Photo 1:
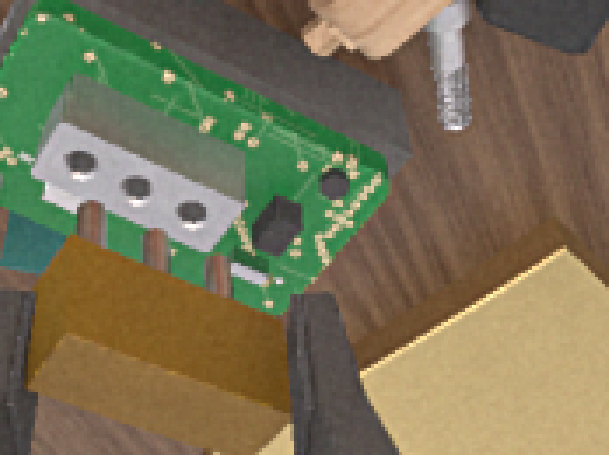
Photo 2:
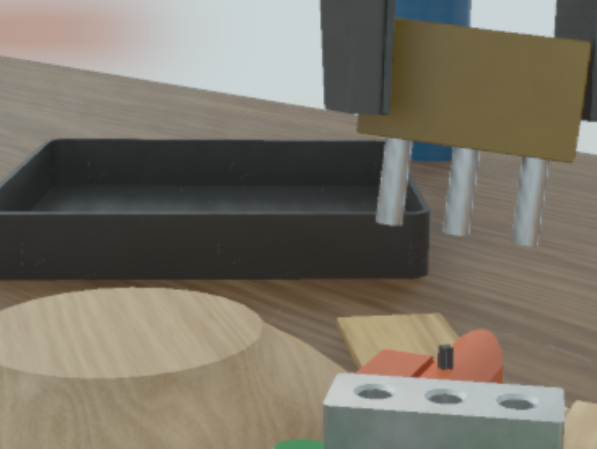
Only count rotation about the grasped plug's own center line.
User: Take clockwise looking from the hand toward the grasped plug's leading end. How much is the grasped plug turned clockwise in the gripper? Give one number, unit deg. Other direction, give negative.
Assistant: 32
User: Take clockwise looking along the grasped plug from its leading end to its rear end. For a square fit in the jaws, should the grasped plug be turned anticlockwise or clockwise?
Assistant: clockwise
